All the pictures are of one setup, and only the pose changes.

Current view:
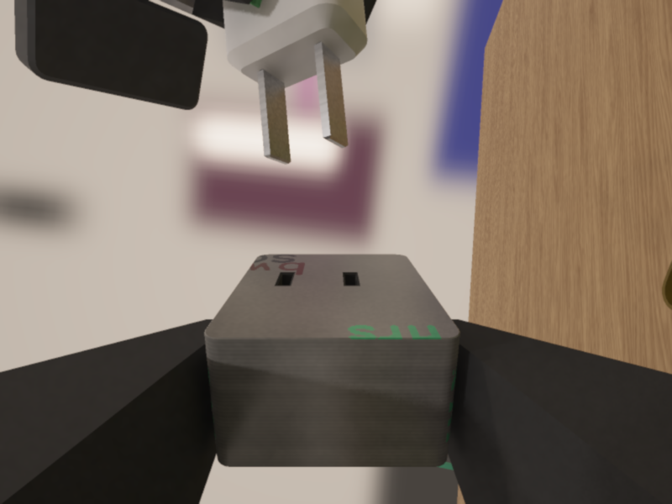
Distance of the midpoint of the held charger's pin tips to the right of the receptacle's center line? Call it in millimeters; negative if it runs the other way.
-2.0
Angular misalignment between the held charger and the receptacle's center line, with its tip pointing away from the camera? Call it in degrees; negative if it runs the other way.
-19
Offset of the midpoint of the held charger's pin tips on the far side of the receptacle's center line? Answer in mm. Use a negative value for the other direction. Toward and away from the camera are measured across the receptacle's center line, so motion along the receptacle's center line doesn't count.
1.6
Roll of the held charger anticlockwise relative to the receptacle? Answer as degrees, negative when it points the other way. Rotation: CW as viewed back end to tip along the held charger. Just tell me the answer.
-29
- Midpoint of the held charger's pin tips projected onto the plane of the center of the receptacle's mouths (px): (308, 276)

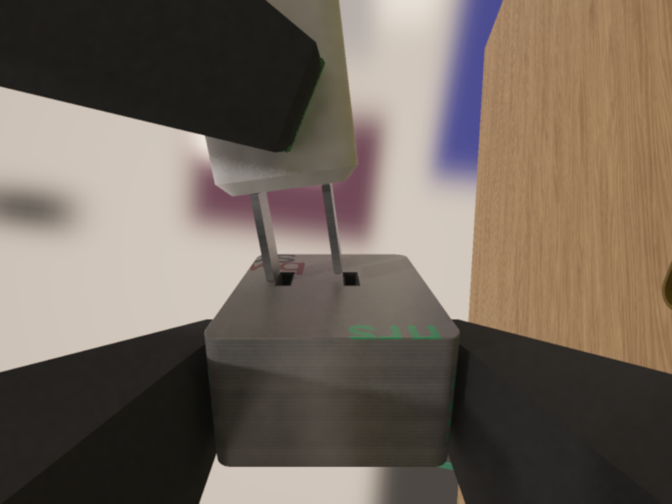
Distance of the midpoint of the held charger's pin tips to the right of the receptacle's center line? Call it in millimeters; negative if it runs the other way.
-2.3
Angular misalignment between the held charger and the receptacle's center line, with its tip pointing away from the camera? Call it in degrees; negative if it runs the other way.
-1
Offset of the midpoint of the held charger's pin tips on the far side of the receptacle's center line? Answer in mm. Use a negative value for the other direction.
0.2
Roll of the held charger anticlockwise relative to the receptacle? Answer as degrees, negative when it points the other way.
-2
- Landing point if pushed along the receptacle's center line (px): (306, 278)

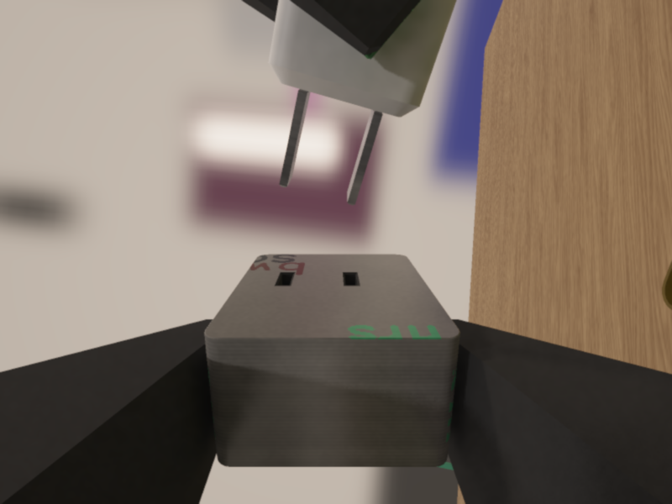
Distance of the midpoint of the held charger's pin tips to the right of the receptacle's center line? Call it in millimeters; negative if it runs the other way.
0.2
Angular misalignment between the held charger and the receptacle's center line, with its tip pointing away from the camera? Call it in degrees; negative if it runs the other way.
12
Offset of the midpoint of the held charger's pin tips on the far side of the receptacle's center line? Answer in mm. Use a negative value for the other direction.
2.7
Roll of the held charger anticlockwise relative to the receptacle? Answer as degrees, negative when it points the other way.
-1
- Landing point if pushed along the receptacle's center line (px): (319, 273)

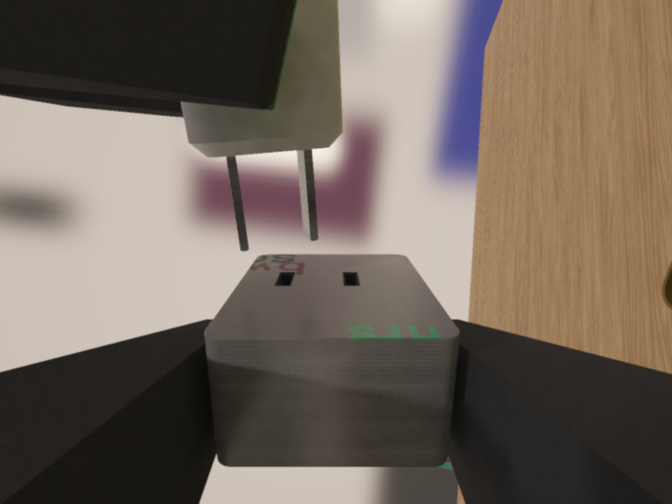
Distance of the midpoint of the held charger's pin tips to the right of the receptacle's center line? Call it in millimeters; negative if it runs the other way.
-7.5
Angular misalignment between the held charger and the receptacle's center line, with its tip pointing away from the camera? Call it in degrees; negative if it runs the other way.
6
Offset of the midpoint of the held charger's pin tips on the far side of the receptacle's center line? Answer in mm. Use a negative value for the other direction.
1.0
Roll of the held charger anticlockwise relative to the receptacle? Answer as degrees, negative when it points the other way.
16
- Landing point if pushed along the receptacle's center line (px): (279, 278)

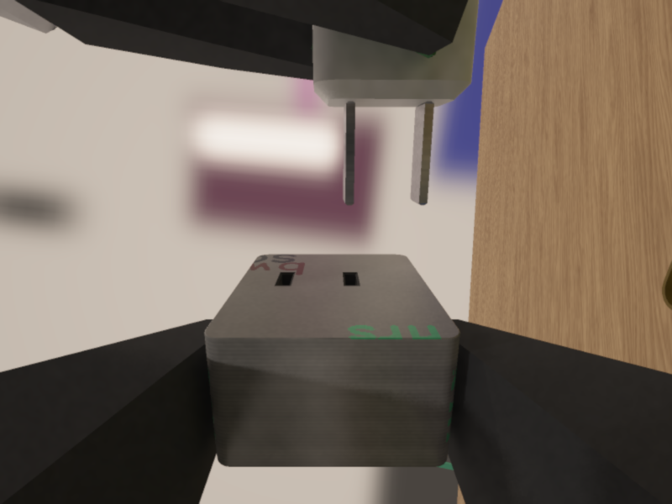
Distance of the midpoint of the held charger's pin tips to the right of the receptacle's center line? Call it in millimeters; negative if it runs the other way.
12.0
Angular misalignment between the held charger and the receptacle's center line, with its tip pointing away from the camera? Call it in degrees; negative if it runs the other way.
0
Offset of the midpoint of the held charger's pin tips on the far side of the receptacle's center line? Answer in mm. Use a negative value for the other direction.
-0.4
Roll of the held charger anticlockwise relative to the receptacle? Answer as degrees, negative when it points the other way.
2
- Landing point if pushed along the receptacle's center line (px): (380, 280)
